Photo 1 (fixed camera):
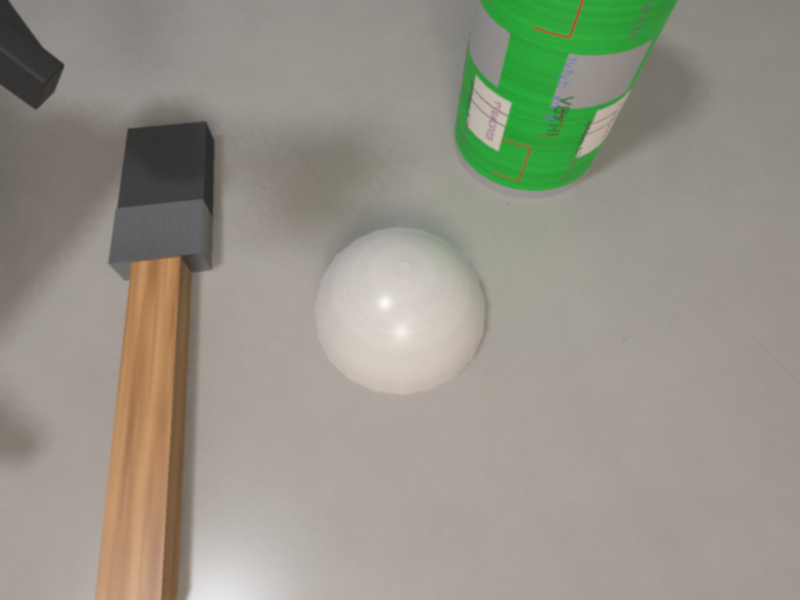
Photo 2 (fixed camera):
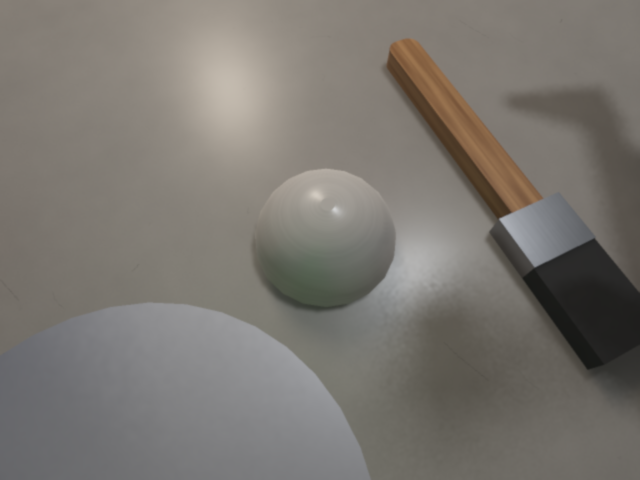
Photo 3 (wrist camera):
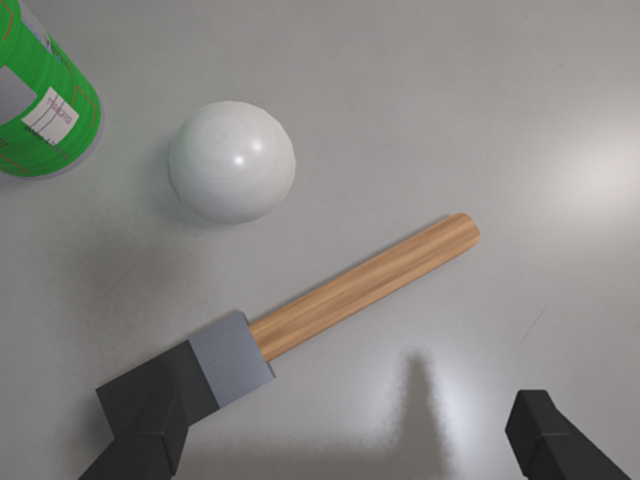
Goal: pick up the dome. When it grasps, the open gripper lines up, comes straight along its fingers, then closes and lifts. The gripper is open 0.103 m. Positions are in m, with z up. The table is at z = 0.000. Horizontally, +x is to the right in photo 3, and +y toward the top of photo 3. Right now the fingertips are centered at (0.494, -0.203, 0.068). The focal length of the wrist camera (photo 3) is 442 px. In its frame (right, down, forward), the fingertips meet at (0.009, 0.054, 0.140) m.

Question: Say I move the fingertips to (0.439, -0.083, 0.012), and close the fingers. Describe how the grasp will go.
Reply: It's held firmly, and lifts cleanly.

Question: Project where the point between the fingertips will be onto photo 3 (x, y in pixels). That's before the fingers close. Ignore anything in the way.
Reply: (227, 144)

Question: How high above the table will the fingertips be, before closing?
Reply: 0.012 m

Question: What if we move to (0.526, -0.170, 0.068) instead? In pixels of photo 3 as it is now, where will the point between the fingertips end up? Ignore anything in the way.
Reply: (440, 306)

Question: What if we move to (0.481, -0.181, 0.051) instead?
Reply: (308, 340)

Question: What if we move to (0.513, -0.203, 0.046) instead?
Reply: (394, 403)

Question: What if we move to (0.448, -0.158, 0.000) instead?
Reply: (242, 296)

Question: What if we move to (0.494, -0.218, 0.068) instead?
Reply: (348, 460)

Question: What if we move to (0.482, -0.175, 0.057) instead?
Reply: (310, 323)

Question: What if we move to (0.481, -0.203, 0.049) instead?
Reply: (307, 404)
